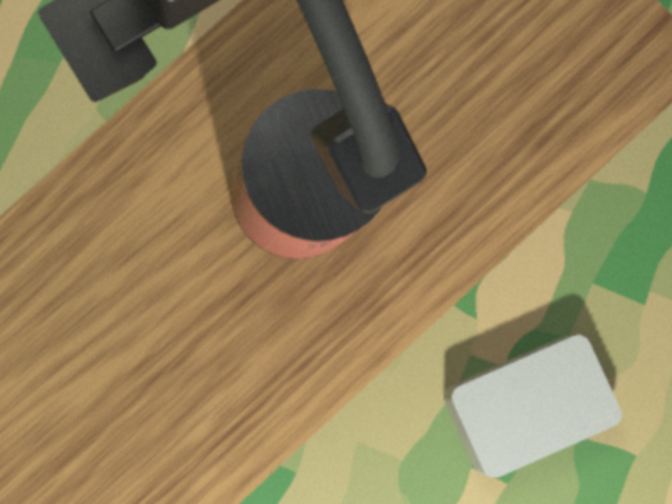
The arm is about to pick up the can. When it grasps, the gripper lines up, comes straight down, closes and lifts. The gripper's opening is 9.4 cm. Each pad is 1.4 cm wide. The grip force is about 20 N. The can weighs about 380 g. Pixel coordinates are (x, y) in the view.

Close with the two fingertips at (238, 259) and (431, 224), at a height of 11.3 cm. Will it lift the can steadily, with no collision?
No.
